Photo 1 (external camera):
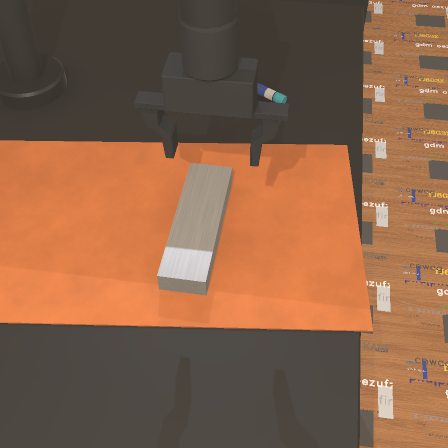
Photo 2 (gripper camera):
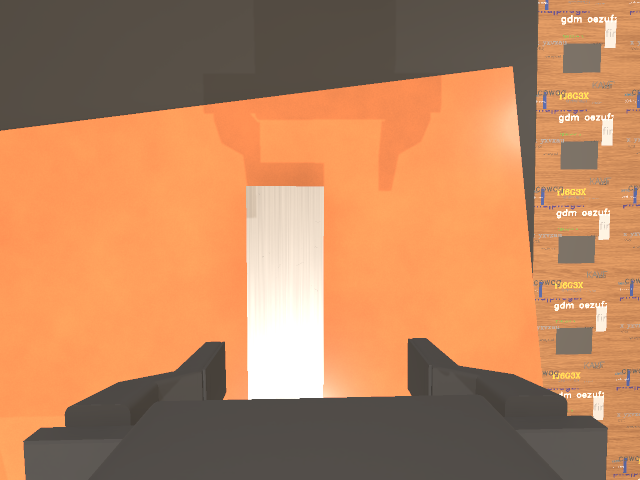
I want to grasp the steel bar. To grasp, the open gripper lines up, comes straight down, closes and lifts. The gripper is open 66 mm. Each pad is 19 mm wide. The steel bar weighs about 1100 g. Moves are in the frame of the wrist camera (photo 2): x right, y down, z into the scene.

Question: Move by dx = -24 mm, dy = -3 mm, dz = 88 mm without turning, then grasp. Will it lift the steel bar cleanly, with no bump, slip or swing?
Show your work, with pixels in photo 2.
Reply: Open fingertips: (223, 311) and (332, 309)
Their height above the table: 13 mm
Way in: clear.
The fingers overlap it by 7 mm from their tips.
Width at the pads: 43 mm
Once gripped, the pads press on it head-on.
Weight: about 1100 g
Center of mass: (286, 310), 1 mm horizontally from the middle of where it's gripped
The pads can hold that.
Answer: Yes.
